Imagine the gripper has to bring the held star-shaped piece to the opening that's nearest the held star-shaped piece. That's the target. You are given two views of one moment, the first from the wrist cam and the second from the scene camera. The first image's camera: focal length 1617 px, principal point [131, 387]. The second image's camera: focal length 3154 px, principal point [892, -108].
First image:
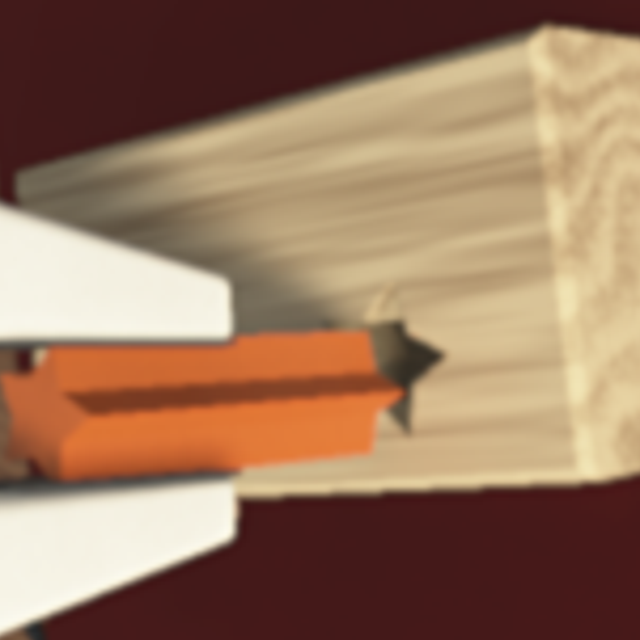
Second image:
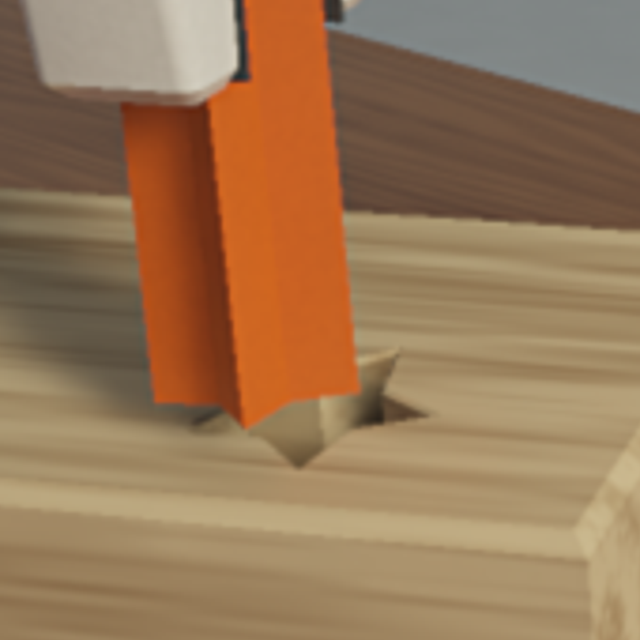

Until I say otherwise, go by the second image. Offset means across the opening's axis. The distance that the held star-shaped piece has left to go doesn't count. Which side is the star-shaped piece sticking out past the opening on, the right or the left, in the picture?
left
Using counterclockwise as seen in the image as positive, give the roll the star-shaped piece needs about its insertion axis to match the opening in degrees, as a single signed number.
4
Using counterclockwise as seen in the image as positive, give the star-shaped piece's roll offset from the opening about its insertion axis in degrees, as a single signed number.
-4
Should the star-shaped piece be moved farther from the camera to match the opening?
Yes
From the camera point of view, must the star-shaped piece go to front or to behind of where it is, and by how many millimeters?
To behind, 2 mm
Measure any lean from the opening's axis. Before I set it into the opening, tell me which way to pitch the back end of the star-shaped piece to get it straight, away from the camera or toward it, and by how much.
Toward the camera by 2°
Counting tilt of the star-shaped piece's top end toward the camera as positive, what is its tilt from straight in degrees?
-2°
